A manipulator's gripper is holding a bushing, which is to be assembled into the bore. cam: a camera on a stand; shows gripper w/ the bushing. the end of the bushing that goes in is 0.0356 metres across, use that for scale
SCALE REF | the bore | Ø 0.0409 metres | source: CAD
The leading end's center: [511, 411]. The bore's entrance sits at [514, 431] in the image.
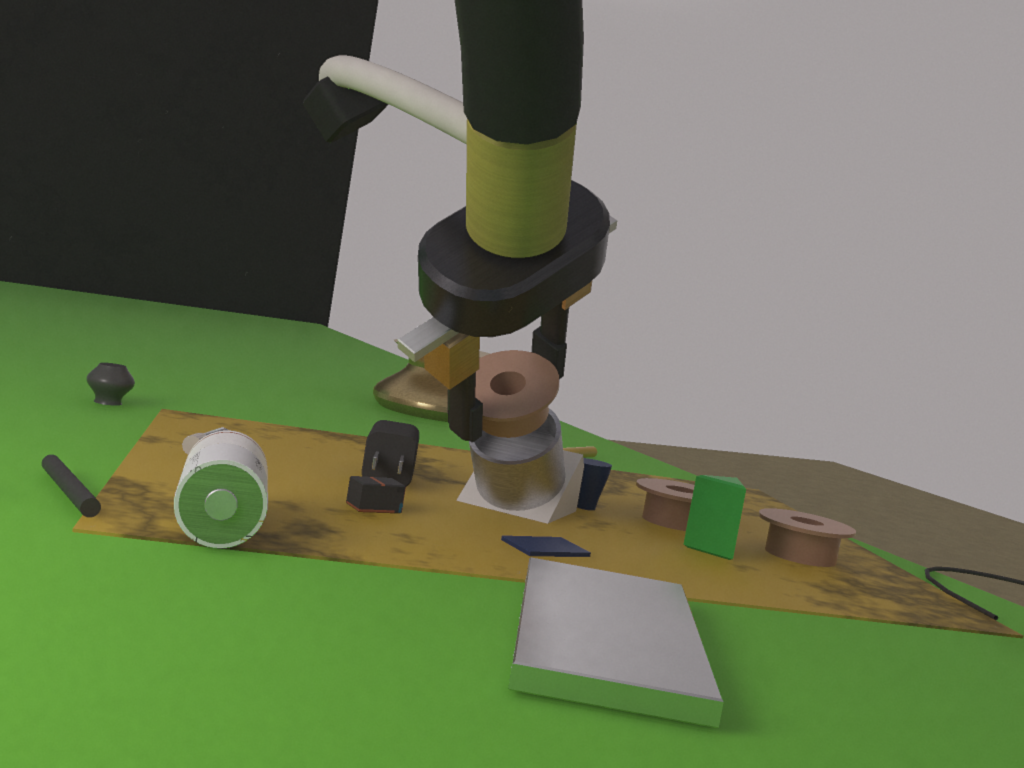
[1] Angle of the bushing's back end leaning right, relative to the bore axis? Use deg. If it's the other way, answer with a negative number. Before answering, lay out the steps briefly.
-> Leading end at [511, 411]
10 mm back along its center line: [509, 396]
If it were straight, that would be at [509, 396]
The difference has a component of 0.0 px right
At about 2.12 px/mm, that's 0.0 / 2.12 = 0.0 mm
Its back end leans asin(0.0 / 10) = 0° that way
So: 0
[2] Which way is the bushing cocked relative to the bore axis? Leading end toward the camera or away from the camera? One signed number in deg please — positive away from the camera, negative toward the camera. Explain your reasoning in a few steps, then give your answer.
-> If it were straight, the bushing would be seen about 48° from end-on
It's seen about 48° from end-on
Its back end leans 48 - 48 = 0°
So: 0
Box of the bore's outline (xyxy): [472, 402, 556, 461]
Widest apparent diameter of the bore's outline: 84 px
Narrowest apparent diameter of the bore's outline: 57 px
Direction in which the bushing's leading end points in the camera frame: [0.09, 0.75, 0.65]
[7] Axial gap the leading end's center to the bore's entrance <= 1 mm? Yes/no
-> No
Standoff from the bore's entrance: 14.7 mm
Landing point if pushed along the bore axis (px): [514, 433]
